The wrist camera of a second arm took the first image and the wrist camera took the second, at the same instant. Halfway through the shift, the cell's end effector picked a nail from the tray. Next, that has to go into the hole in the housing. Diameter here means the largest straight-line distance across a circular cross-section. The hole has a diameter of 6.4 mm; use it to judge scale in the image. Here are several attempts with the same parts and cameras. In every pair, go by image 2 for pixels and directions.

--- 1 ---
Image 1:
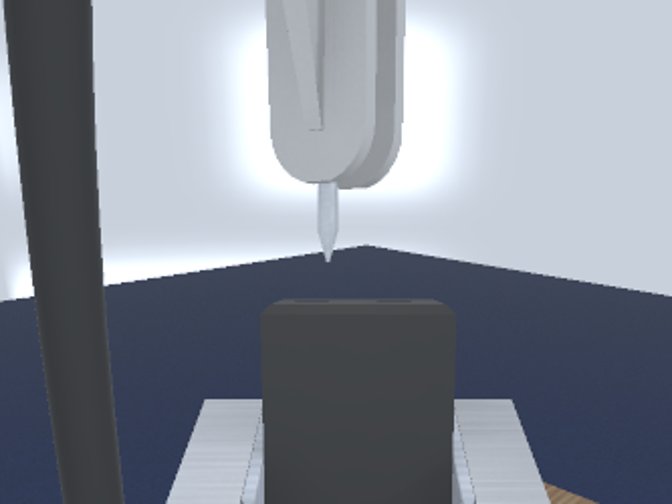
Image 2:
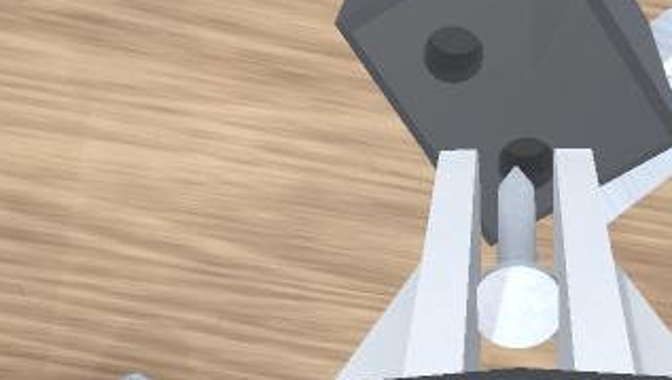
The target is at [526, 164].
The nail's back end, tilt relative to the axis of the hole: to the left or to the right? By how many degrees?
0.0 degrees

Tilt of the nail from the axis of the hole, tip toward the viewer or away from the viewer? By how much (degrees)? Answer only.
0.0 degrees

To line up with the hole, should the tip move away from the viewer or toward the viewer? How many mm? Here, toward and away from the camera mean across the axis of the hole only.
Away, 3 mm

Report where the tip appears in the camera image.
[516, 168]

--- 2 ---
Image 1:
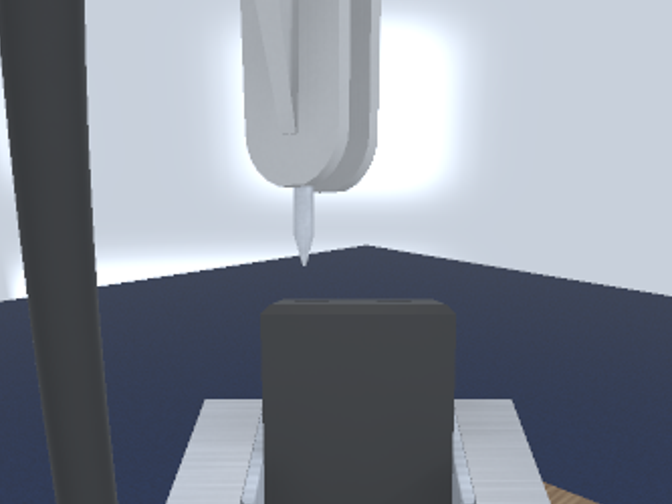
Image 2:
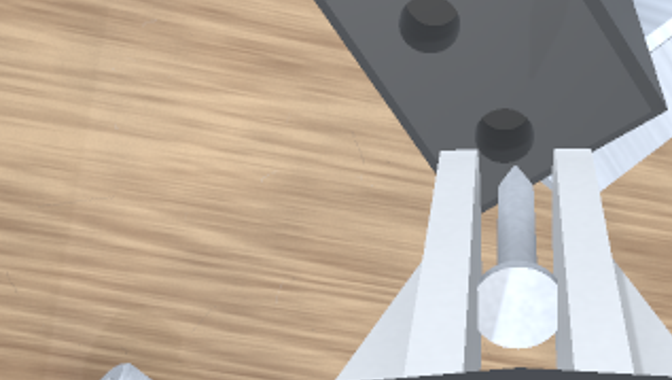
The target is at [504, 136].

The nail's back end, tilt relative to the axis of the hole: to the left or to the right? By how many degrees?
0.0 degrees

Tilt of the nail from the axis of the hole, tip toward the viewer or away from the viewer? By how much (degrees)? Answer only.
Toward, 0.1 degrees

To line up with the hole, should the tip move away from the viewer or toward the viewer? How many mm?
Toward, 1 mm

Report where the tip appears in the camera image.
[515, 168]

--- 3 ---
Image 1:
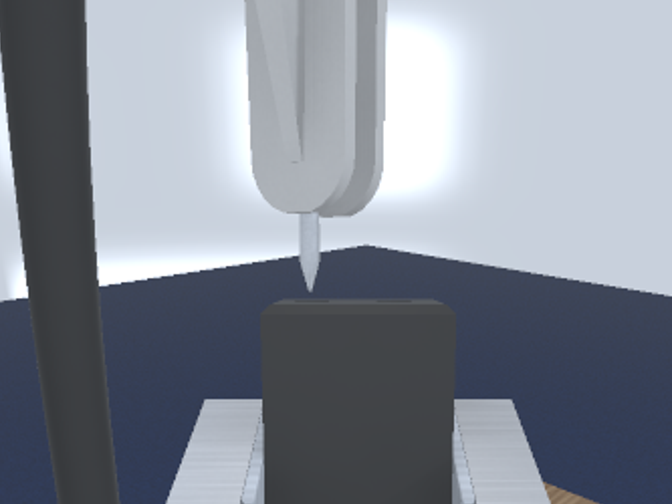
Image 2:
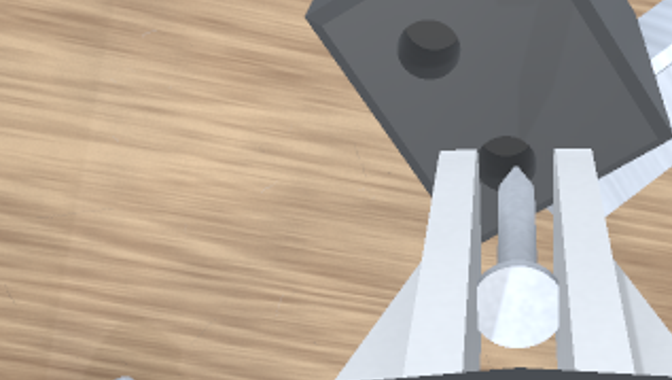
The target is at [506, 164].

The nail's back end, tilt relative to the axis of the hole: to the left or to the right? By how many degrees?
0.0 degrees

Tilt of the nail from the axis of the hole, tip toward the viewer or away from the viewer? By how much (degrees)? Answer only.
0.0 degrees

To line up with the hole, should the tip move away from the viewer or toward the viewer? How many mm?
0 mm

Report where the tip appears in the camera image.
[516, 168]

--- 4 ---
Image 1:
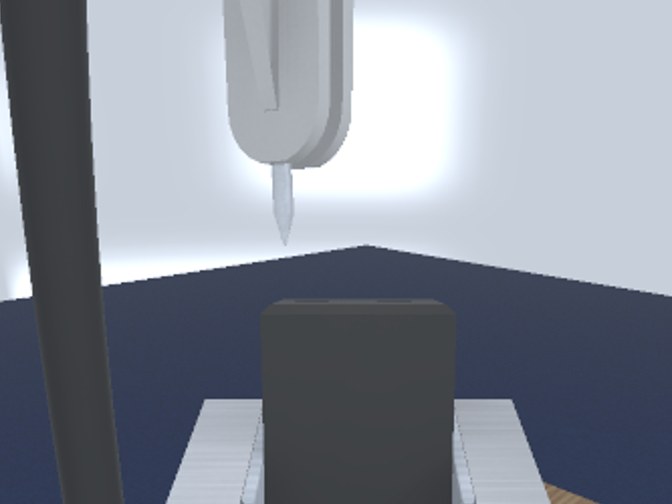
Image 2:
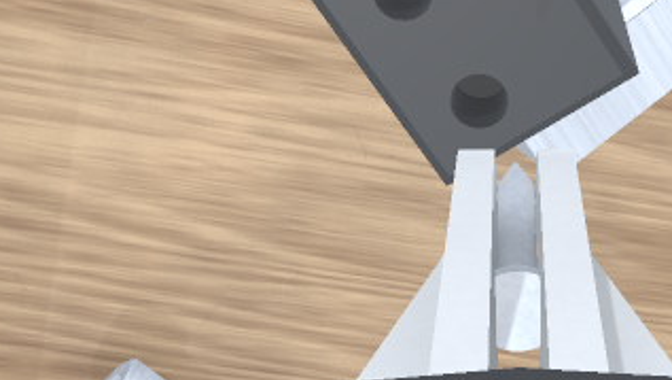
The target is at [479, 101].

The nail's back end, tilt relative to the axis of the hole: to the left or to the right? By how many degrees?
Right, 0.2 degrees

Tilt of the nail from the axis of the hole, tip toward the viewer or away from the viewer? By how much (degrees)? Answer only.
Toward, 1.9 degrees

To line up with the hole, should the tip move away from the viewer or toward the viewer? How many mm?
Toward, 3 mm

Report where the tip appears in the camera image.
[515, 164]

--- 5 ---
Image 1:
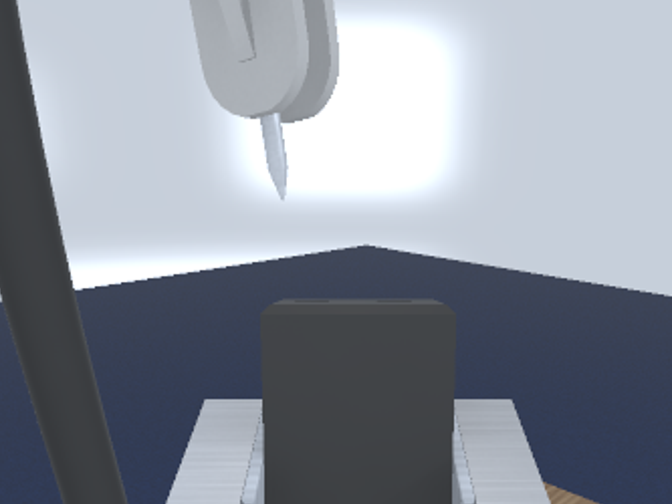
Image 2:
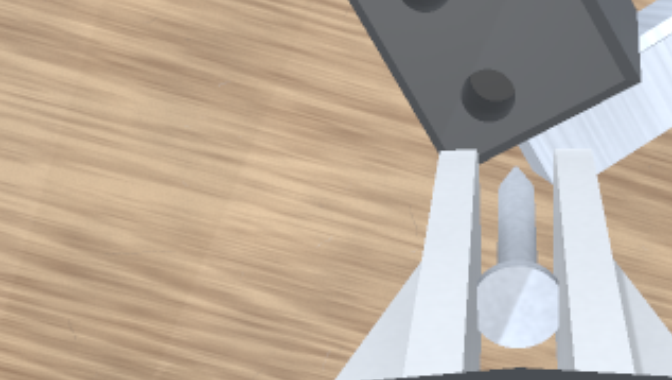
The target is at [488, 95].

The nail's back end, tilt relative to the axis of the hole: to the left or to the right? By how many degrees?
Right, 6.7 degrees

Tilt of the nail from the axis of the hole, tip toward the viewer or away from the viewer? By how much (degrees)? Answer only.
Toward, 4.6 degrees

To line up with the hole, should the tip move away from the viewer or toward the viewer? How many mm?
Toward, 1 mm

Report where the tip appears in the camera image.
[516, 168]

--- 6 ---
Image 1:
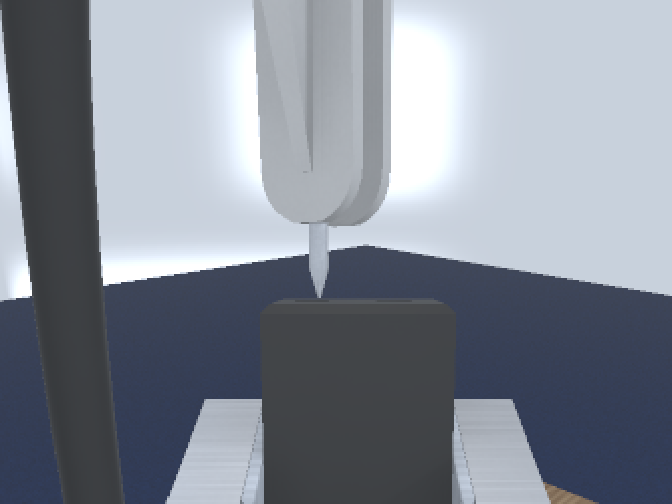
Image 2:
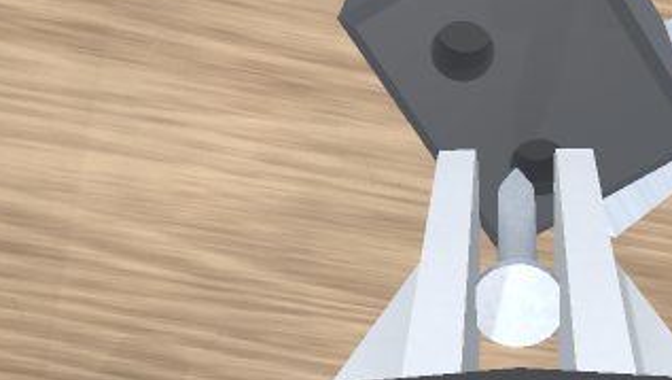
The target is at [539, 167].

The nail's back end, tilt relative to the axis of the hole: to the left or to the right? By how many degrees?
0.0 degrees

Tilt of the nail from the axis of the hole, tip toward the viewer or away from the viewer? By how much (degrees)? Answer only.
0.0 degrees

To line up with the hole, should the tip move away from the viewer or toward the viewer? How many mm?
0 mm

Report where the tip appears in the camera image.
[516, 170]
